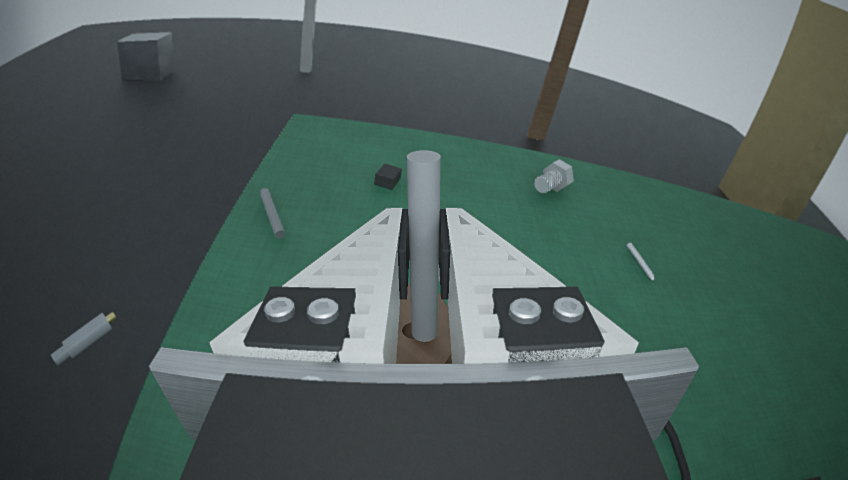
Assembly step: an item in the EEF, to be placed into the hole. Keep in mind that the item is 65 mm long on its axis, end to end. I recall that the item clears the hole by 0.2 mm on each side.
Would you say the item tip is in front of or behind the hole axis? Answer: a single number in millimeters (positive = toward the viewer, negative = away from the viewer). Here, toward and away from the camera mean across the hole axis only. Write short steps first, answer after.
Tip at [424, 332], hole at [415, 330]
Gap along the axis ≈ 1.3 mm
Pushed straight in, it lands at [424, 335]
Its miss has a component of 5.0 px toward the viewer
Scale that way ≈ 1.85 px/mm
Offset = 5.0 / 1.85 = 2.7 mm
Final answer: 2.7
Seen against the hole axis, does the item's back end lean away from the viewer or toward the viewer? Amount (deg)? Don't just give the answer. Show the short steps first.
If it were straight, the item would be seen about 48° from end-on
It's seen about 44° from end-on
Its back end leans 48 - 44 = 4° toward the viewer, so its tip points away from the viewer
Final answer: toward, 4°
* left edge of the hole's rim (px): [402, 330]
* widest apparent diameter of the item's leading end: 25 px
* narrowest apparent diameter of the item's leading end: 18 px
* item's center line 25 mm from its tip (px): [424, 276]
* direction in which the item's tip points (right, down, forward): [0.00, 0.84, 0.54]
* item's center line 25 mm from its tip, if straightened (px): [424, 273]
